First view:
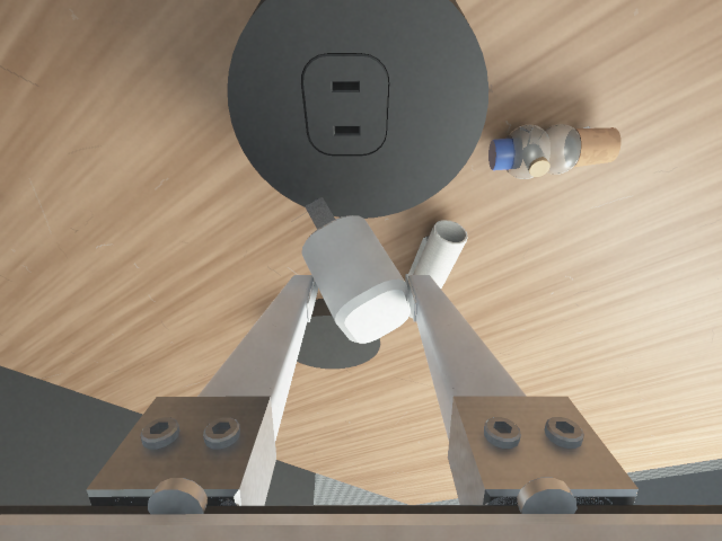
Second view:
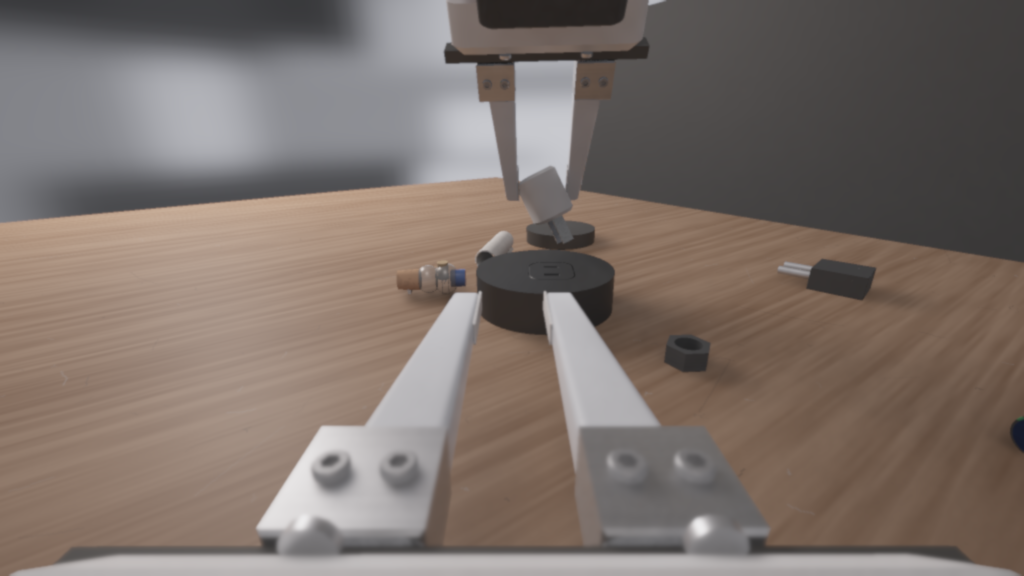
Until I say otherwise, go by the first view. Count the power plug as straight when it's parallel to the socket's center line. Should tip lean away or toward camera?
away

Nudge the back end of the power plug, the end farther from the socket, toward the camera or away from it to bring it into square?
Toward the camera

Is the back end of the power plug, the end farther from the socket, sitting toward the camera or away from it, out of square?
Away from it

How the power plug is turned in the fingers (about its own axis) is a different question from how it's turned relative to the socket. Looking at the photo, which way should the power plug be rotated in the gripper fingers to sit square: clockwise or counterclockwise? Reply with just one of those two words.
clockwise

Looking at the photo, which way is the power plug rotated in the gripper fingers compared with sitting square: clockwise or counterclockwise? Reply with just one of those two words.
counterclockwise

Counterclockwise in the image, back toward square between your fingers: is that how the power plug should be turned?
No

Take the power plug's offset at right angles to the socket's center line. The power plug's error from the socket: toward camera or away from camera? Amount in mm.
Away from camera, 32.7 mm.

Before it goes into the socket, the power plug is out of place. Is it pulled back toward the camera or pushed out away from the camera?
Pushed out

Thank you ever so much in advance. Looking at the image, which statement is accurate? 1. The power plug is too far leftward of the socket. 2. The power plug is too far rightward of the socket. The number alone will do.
1

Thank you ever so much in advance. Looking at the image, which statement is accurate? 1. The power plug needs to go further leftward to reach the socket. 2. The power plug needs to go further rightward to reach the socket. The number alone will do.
2

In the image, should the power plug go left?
No

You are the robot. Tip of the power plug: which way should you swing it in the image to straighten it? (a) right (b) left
a

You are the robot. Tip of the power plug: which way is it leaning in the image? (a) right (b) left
b

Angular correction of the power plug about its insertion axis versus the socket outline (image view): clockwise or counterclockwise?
clockwise

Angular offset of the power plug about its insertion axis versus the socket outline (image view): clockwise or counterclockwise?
counterclockwise
